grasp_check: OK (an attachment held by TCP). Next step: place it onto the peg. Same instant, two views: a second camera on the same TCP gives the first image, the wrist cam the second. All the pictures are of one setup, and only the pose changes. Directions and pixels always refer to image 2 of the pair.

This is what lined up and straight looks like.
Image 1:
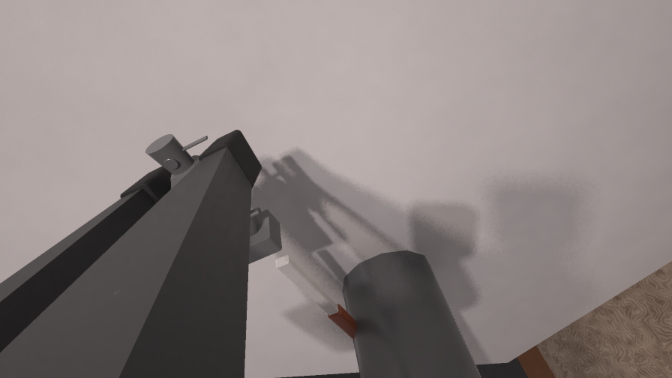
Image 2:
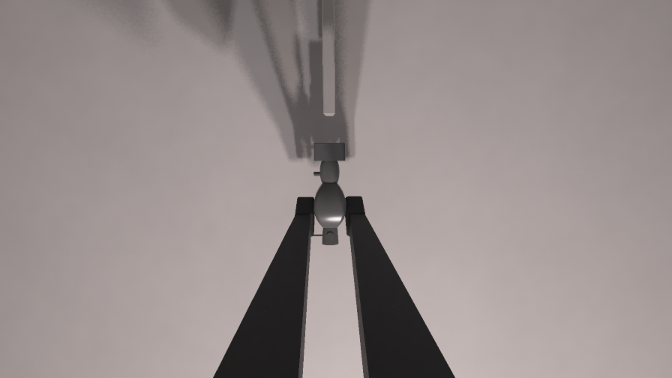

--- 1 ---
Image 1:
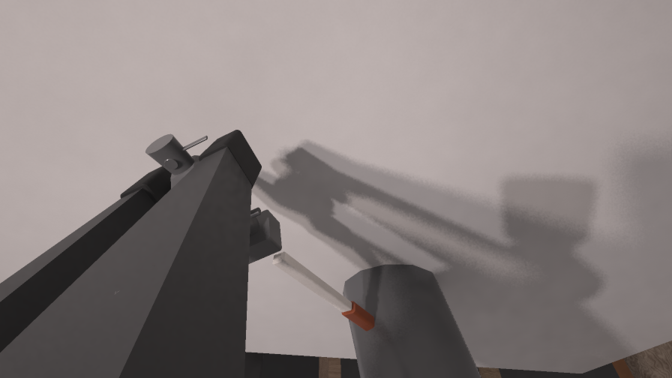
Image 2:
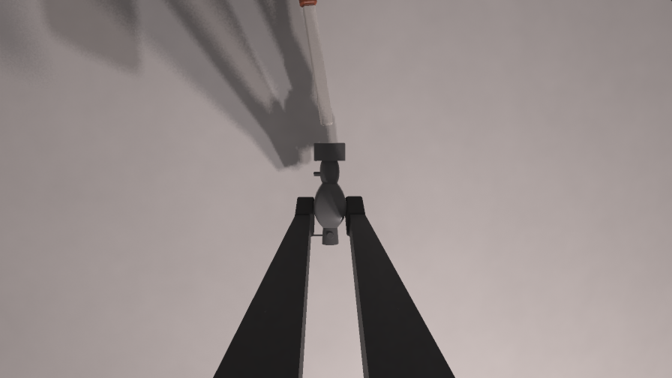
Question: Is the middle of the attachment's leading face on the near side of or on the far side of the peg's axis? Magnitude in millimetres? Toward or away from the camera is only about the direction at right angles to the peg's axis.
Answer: far side, 1.4 mm

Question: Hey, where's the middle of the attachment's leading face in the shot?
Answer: [329, 142]

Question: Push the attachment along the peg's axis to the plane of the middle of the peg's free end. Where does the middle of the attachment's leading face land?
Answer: [326, 125]

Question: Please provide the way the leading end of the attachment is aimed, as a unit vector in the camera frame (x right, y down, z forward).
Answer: [-0.01, -0.99, -0.15]

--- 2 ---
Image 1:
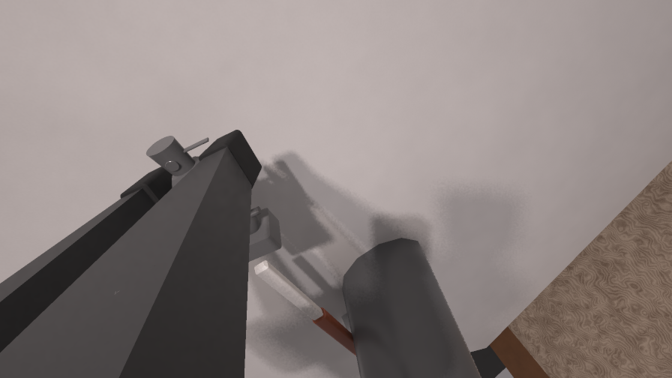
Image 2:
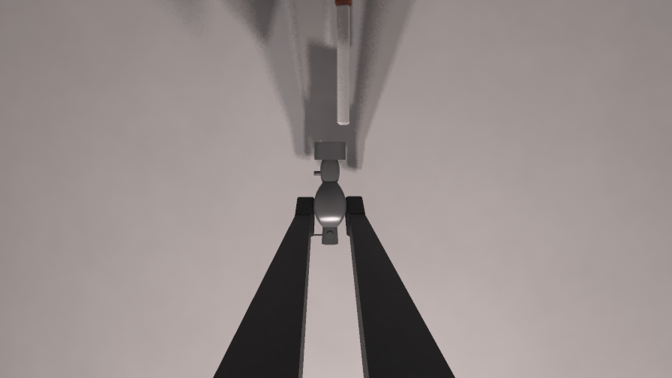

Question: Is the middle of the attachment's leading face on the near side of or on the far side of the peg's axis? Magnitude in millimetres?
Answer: far side, 4.1 mm

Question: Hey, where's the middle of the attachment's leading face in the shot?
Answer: [329, 142]

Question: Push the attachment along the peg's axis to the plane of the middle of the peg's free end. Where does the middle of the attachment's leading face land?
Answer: [329, 125]

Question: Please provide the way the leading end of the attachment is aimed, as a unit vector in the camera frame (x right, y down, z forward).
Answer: [0.00, -0.99, -0.11]

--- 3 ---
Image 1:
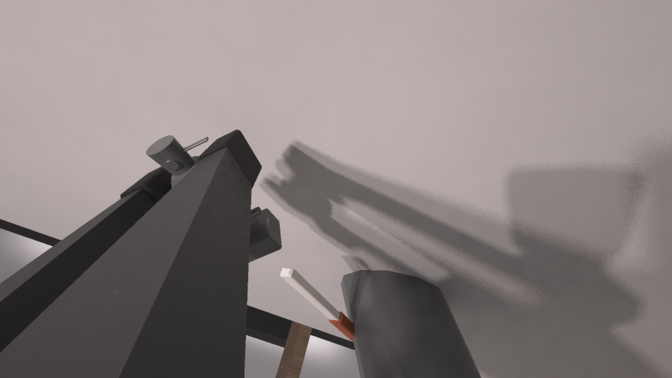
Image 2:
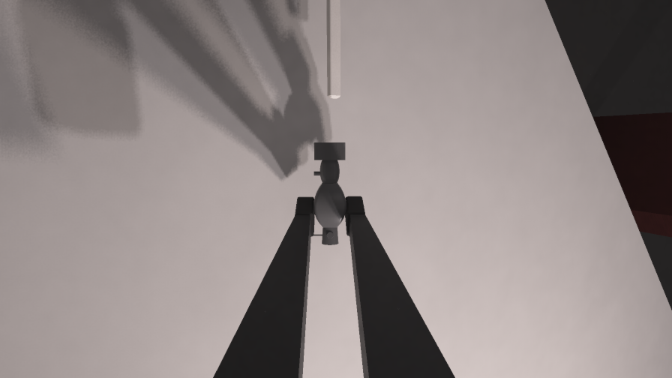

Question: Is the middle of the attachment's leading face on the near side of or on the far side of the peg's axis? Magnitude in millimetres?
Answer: far side, 0.6 mm

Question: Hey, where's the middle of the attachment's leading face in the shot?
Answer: [329, 142]

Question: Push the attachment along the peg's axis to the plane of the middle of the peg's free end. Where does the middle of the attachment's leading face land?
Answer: [329, 98]

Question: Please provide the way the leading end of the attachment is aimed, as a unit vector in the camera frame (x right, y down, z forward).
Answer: [0.00, -0.99, -0.12]
